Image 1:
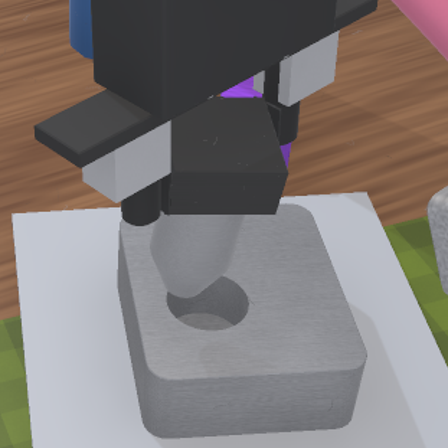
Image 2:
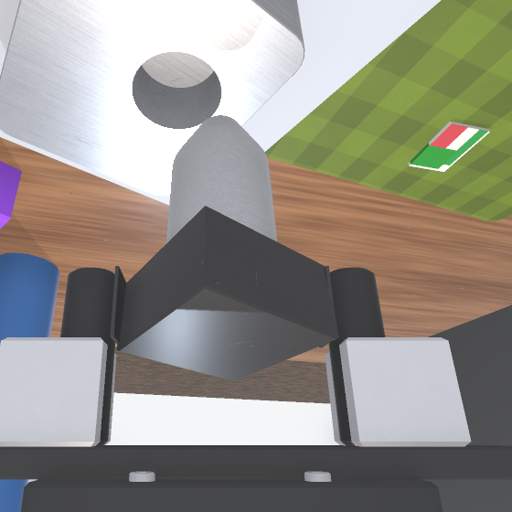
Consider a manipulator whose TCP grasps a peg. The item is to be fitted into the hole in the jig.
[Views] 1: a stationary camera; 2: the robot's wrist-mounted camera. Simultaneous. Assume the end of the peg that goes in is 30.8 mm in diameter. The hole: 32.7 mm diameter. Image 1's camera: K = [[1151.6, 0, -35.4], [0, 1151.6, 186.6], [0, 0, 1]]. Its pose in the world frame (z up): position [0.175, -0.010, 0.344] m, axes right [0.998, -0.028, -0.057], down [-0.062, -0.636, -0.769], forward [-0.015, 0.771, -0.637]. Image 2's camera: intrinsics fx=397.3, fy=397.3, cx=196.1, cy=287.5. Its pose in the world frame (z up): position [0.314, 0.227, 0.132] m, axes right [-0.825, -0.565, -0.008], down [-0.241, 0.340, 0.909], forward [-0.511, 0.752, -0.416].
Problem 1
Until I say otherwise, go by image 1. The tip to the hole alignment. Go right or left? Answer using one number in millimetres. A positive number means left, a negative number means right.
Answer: -10
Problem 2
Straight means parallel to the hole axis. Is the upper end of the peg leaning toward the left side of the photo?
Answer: No
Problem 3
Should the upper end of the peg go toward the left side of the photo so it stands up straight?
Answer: Yes
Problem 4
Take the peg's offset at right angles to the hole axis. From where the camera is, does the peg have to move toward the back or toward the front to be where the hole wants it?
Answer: back
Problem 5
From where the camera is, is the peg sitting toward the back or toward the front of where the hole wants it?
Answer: front
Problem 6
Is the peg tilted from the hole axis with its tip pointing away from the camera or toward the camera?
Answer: Away
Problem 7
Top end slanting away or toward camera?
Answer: toward
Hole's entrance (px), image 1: [207, 300]
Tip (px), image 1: [182, 282]
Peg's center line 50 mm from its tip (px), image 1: [205, 191]
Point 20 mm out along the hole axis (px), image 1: [211, 264]
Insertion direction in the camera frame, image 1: [0.06, 0.77, 0.64]
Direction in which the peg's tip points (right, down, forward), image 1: [-0.03, 0.71, 0.71]
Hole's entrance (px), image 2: [176, 94]
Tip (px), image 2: [219, 135]
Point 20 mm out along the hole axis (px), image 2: [175, 135]
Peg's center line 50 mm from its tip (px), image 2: [221, 251]
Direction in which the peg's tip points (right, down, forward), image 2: [0.02, -0.85, 0.53]
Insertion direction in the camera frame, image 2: [0.01, -0.91, 0.42]
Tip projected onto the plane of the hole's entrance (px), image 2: [218, 94]
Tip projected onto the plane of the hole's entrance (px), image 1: [179, 318]
